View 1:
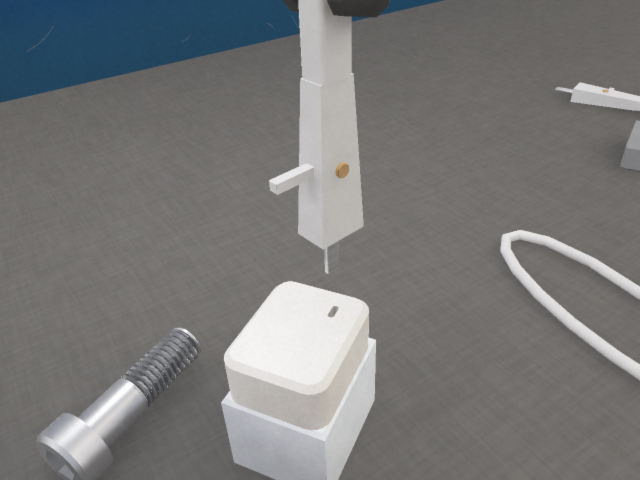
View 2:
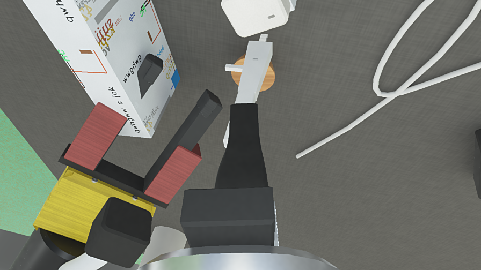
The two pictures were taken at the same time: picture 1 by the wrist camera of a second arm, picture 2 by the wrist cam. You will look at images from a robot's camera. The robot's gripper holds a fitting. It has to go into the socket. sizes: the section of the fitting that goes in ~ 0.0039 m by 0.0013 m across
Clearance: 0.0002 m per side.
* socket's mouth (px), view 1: (333, 311)
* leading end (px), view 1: (332, 269)
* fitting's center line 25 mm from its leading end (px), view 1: (329, 173)
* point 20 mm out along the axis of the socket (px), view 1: (330, 246)
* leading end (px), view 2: (264, 35)
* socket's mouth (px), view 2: (271, 16)
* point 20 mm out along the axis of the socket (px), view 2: (265, 38)
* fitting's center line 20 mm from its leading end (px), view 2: (257, 59)
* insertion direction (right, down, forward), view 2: [0.21, -0.78, 0.59]
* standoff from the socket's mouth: 14.9 mm
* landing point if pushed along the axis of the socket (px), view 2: (269, 19)
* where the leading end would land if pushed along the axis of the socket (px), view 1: (333, 317)
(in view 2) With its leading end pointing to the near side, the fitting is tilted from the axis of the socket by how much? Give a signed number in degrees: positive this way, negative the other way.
1
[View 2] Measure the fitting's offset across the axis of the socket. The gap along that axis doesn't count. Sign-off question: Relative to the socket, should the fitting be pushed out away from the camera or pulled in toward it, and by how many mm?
In toward the camera, 1.8 mm
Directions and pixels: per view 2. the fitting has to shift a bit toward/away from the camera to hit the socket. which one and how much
toward, 1.8 mm
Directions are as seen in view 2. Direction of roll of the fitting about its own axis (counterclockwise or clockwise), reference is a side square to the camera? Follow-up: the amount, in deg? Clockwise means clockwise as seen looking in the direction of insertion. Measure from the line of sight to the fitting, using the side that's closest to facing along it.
Hard to tell from this view: somewhere between 7° counterclockwise and 44° counterclockwise. A closer look or another angle would help.
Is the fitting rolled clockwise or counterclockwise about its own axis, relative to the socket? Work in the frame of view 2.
clockwise
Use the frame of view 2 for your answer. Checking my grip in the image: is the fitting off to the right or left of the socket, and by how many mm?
Left, 0.8 mm
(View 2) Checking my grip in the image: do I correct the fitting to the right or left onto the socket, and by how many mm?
Right, 0.8 mm
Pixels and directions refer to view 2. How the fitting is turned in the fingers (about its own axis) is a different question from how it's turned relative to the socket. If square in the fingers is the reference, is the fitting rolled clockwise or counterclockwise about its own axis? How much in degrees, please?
clockwise, 1°
